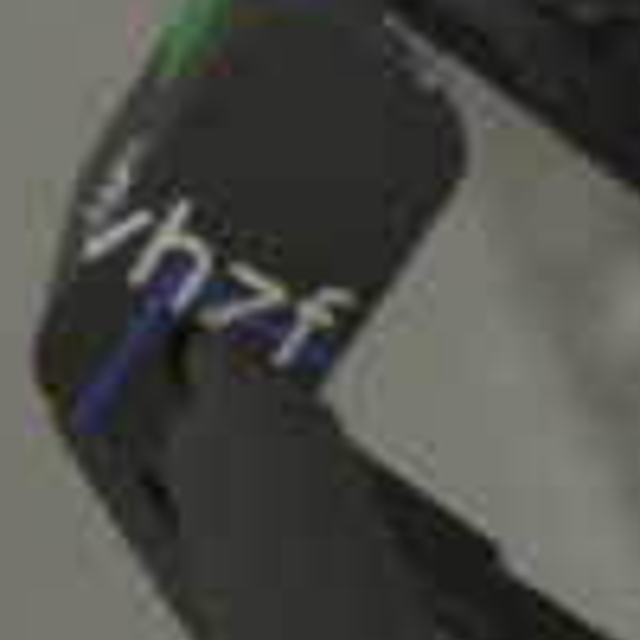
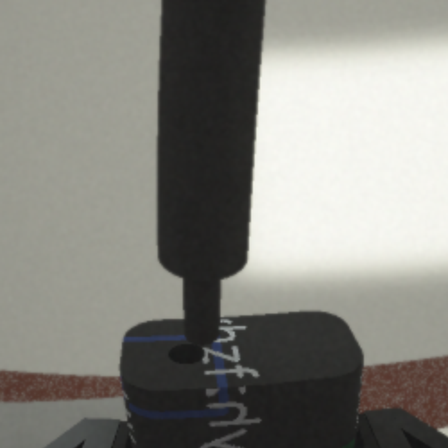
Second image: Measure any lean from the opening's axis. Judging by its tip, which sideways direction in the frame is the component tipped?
Left
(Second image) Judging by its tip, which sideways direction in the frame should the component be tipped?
Right
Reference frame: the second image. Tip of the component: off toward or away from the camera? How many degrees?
Away, 10°
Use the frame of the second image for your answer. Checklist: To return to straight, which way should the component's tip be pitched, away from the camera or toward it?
The tip should be pitched 10° toward the camera.
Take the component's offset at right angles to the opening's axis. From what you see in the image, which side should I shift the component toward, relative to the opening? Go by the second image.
The left
